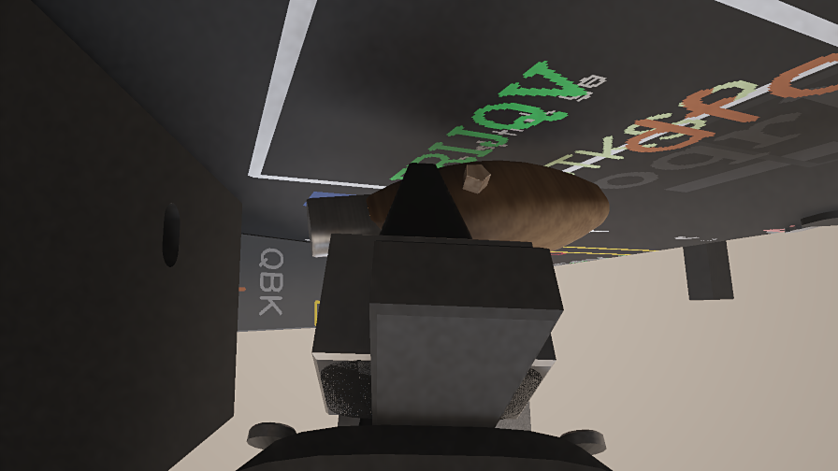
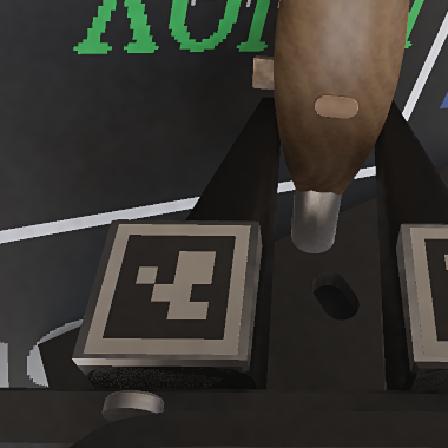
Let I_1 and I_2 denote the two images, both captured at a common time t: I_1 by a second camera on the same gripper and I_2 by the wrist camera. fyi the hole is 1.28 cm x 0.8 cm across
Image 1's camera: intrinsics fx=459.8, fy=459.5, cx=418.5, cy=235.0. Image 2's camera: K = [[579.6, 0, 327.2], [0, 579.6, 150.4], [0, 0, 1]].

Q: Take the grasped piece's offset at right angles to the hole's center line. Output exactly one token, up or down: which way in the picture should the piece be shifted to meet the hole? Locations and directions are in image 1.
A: down
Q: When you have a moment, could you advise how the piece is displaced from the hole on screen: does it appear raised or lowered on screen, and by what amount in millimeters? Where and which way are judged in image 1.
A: Raised, 1 mm
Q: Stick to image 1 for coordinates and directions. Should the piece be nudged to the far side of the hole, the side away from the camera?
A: Yes
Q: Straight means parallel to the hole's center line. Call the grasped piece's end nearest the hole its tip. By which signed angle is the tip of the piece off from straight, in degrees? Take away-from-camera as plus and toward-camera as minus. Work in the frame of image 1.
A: -9°
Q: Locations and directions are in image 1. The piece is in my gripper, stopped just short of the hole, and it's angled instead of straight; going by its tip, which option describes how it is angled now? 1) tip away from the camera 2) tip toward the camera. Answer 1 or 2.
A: 2
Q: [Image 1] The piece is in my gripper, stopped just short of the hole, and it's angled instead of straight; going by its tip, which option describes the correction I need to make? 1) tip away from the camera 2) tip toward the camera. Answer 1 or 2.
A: 1
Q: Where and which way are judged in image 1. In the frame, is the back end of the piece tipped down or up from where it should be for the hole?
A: up
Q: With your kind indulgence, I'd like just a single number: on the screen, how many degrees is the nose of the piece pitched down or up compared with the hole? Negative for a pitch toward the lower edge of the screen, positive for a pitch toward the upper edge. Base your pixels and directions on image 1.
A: -5°
